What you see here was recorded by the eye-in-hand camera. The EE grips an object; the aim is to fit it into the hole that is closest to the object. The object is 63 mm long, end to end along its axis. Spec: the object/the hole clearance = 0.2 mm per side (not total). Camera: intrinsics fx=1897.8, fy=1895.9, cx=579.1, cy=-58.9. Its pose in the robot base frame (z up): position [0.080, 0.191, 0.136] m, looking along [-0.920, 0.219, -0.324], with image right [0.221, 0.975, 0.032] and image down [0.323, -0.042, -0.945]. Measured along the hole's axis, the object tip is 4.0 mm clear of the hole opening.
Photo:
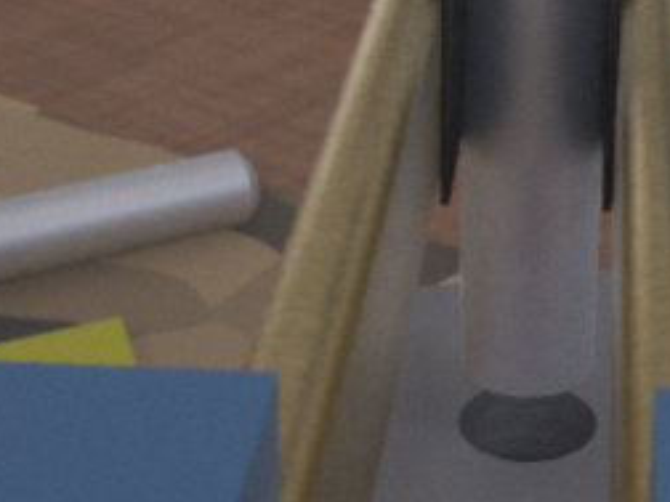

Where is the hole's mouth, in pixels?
x=527, y=421
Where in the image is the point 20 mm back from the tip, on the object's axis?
x=532, y=166
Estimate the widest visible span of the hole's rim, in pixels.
138
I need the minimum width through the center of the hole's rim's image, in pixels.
78
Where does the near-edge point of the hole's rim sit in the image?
x=526, y=462
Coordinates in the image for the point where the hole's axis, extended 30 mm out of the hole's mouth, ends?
x=536, y=99
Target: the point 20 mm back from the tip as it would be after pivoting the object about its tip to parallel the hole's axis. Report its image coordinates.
x=531, y=166
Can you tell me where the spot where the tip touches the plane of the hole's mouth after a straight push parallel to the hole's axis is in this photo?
x=524, y=421
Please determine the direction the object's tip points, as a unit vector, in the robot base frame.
[0.00, 0.00, -1.00]
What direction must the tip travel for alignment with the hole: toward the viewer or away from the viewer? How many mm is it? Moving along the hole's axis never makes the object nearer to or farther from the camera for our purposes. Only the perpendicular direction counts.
0.1 mm toward
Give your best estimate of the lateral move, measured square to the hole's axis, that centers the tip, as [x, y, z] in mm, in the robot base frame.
[0.1, 0.2, 0.0]
